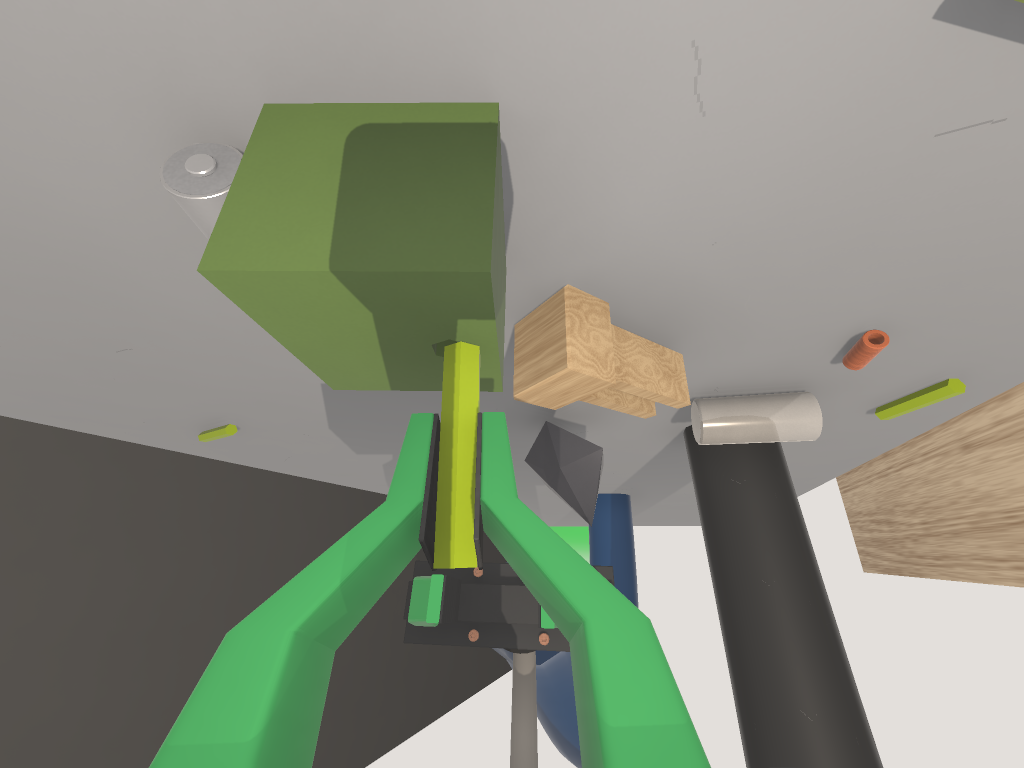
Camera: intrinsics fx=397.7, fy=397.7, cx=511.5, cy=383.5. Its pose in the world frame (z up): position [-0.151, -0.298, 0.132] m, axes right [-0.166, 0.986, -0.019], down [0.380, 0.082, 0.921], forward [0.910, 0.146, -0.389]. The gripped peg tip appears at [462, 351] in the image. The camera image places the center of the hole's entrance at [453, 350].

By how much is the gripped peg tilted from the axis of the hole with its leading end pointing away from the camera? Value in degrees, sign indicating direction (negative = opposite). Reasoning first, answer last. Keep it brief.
If it were straight, the gripped peg would be seen about 63° from end-on
It's seen about 62° from end-on
Its rear end leans 63 - 62 = 1° closer to the camera, so its leading end points farther from the camera
=> 1
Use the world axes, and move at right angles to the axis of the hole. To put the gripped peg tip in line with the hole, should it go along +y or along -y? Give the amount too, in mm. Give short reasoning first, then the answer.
Move right ≈ -2.3 mm, along [-0.01, 1.00, 0.00]
Move farther from the camera ≈ 0.7 mm, along [1.00, 0.01, 0.00]
y: -2.3 × 1.0 + 0.7 × 0.01 = -2.3 mm
=> 2.3 mm -y
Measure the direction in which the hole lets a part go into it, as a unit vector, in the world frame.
[0.00, 0.00, -1.00]
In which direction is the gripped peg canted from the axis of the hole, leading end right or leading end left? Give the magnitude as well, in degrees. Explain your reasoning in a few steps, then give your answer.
Leading end at [462, 351]
30 mm back along its center line: [459, 479]
If it were straight, that would be at [453, 479]
The difference has a component of 5.8 px right
At about 4.84 px/mm, that's 5.8 / 4.84 = 1.2 mm
Its rear end leans asin(1.2 / 30) = 2° that way, so its leading end points left
=> 2 degrees left
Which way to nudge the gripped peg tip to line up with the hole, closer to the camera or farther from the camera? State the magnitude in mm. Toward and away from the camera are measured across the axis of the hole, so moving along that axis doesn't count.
0.7 mm farther
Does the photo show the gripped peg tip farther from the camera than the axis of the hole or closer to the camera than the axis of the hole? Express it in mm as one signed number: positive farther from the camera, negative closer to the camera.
-0.7
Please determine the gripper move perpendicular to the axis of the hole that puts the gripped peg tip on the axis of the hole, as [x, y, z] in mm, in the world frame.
[0.7, -2.3, 0.0]
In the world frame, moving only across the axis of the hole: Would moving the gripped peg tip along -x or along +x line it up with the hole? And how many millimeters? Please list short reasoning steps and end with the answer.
Move right ≈ -2.3 mm, along [-0.01, 1.00, 0.00]
Move farther from the camera ≈ 0.7 mm, along [1.00, 0.01, 0.00]
x: -2.3 × -0.01 + 0.7 × 1.0 = 0.7 mm
=> 0.7 mm +x
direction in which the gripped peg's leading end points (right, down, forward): [-0.02, -0.92, 0.40]
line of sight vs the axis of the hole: 63 degrees
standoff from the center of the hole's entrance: 0.3 mm
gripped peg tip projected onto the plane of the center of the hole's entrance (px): [462, 349]
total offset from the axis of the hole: 2.4 mm
